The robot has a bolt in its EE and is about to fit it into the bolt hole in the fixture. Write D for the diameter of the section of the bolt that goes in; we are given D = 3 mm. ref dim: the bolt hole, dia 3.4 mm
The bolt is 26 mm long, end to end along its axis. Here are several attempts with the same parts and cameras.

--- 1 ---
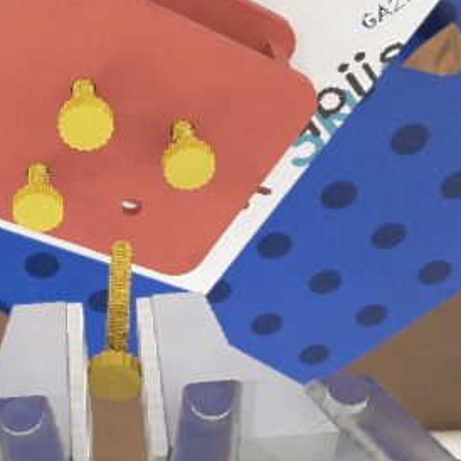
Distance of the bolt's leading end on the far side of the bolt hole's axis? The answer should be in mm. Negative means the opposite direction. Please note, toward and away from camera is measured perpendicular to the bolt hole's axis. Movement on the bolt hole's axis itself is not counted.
-2.6
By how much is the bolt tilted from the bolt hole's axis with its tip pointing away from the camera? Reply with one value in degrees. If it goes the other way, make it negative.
1
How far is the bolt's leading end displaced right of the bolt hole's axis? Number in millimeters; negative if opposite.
-2.1
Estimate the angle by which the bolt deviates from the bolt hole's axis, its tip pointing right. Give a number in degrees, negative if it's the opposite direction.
6
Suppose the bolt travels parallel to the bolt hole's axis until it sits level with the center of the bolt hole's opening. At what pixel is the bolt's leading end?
(116, 195)

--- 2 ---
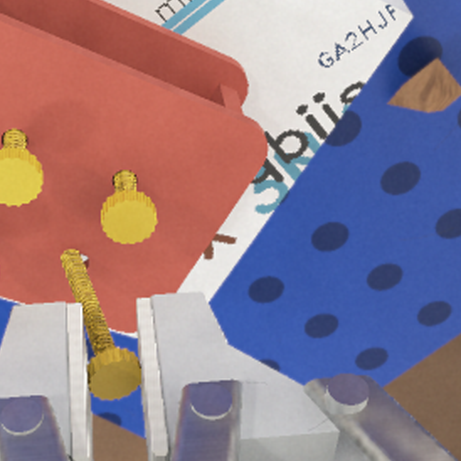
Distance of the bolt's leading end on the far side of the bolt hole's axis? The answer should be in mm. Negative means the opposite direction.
-1.7
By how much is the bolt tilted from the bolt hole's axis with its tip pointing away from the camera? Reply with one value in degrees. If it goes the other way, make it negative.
1
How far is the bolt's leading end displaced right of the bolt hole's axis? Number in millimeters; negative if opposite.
-1.1
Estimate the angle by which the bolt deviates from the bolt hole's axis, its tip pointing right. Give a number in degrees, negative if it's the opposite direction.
-12
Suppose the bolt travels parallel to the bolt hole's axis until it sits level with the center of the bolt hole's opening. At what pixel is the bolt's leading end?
(70, 253)

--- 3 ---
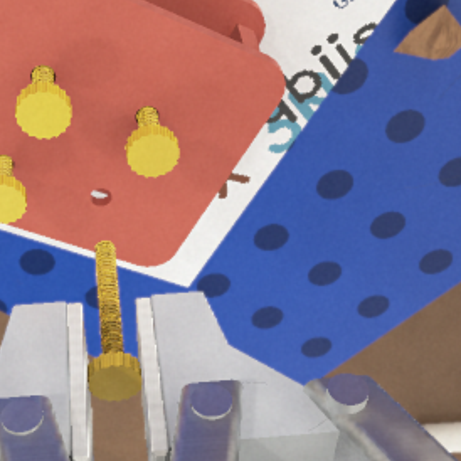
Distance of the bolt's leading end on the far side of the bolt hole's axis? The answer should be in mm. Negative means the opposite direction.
0.0
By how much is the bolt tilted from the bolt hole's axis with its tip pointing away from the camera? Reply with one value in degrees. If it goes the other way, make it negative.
0
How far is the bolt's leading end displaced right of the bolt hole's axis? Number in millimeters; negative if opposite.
0.0
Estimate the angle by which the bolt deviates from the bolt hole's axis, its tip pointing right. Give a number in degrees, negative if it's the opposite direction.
0
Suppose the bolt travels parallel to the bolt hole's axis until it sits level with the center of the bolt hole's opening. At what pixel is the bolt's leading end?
(100, 197)

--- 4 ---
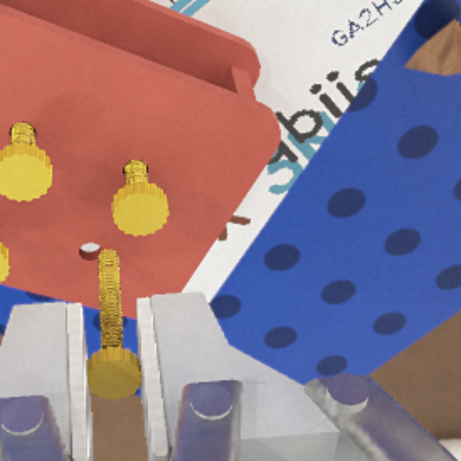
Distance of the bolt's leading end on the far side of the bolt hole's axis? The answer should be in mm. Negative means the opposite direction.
0.9
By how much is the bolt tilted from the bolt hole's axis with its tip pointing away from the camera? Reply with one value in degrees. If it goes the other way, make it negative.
6
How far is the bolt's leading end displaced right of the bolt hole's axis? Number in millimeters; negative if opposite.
2.5
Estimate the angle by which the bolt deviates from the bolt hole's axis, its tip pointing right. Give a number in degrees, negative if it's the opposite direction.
1
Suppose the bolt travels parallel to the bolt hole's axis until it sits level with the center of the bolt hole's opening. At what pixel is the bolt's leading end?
(108, 255)

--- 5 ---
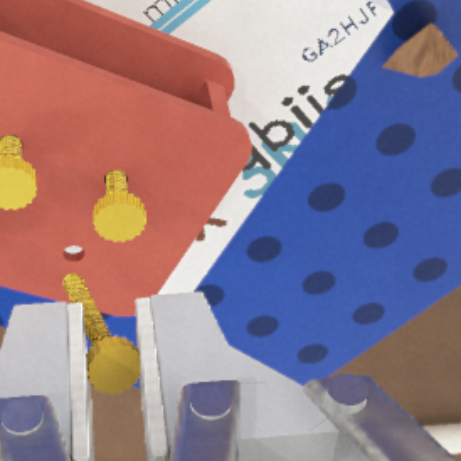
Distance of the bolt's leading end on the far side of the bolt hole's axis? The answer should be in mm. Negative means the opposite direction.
-1.8
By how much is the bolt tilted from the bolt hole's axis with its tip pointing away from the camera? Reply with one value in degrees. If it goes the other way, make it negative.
19
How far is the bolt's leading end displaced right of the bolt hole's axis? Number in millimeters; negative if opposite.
-0.4
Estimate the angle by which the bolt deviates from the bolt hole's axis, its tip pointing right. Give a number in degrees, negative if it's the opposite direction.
-11
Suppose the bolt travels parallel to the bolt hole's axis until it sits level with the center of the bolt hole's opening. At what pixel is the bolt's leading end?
(70, 245)

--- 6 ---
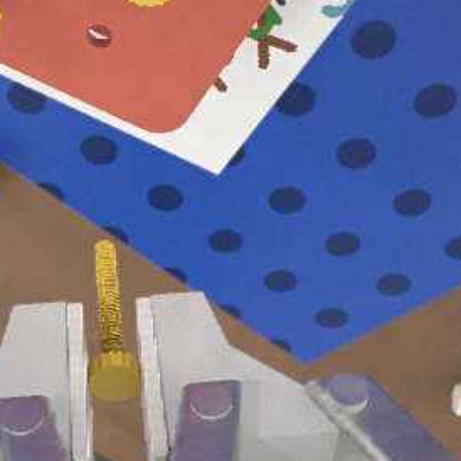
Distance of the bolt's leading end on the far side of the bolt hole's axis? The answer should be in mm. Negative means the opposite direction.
26.1
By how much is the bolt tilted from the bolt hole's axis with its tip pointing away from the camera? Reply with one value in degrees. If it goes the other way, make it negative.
6
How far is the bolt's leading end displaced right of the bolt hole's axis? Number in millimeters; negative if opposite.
6.1
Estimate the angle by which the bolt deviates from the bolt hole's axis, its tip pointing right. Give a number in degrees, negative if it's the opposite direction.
-9
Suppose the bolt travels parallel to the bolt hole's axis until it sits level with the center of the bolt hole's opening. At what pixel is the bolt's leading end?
(114, 190)

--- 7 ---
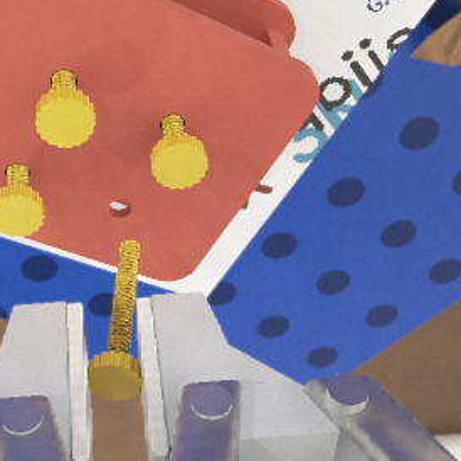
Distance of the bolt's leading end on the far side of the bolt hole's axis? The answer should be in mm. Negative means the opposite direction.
3.6
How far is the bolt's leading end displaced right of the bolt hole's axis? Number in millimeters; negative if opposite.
0.9
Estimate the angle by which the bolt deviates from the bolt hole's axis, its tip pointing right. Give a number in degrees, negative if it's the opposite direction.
9
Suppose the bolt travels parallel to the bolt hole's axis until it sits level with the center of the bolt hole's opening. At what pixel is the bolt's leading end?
(128, 227)

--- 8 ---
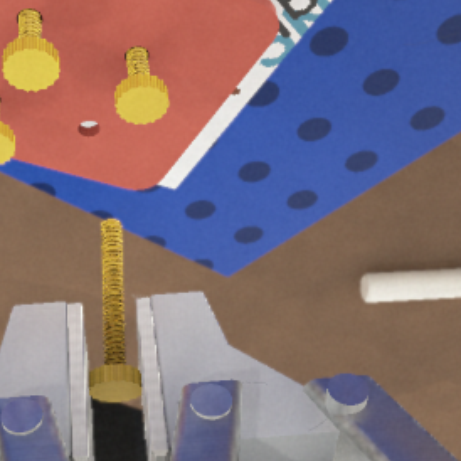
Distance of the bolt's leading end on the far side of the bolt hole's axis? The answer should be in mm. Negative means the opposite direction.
-1.3
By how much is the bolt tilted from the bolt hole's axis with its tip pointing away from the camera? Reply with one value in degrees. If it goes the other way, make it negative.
-3
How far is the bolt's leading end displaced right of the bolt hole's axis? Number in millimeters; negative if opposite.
2.1
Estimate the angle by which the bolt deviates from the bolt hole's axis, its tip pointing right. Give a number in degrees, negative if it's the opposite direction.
3
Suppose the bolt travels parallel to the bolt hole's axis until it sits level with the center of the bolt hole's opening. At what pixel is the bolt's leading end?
(102, 122)
